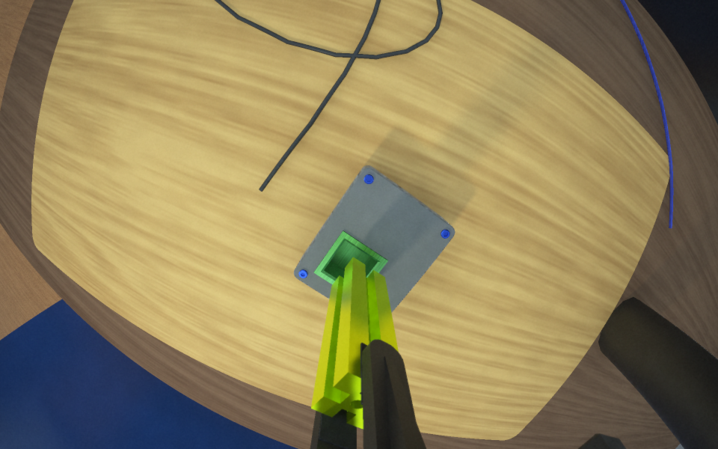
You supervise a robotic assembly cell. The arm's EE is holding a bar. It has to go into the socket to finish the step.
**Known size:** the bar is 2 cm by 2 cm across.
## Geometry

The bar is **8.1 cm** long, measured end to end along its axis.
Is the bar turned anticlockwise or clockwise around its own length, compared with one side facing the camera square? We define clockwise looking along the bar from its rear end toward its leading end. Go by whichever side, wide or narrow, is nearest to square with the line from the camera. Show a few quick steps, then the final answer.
Across its leading end, its midline runs from (342, 271) to (373, 290)
Square to the camera, that would run from (339, 281) to (377, 281)
So it's rolled about 34° clockwise
Answer: clockwise
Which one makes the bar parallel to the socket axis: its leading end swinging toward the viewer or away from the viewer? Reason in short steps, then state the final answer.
Leading end at (358, 281)
50 mm back along its center line: (358, 341)
If it were straight, that would be at (354, 338)
The difference has a component of 2.8 px away from the viewer
At about 2.11 px/mm, that's 2.8 / 2.11 = 1.3 mm
Its rear end leans asin(1.3 / 50) = 1° that way, so its leading end points toward the viewer
Answer: away
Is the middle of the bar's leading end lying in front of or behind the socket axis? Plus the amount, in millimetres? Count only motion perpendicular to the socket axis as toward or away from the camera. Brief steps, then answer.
Leading end at (358, 281), socket at (350, 267)
Gap along the axis ≈ 12.2 mm
Pushed straight in, it lands at (358, 272)
Its miss has a component of 4.3 px away from the viewer
Scale that way ≈ 1.64 px/mm
Offset = 4.3 / 1.64 = 2.6 mm
Answer: behind, 2.6 mm
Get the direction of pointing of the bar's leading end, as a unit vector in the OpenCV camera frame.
[0.00, -0.27, 0.96]
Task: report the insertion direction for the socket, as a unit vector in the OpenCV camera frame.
[0.02, -0.24, 0.97]
